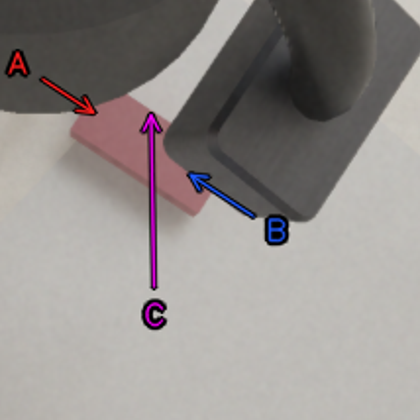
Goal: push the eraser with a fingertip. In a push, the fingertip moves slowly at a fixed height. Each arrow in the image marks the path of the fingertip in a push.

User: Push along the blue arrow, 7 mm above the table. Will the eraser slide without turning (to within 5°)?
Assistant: Yes.
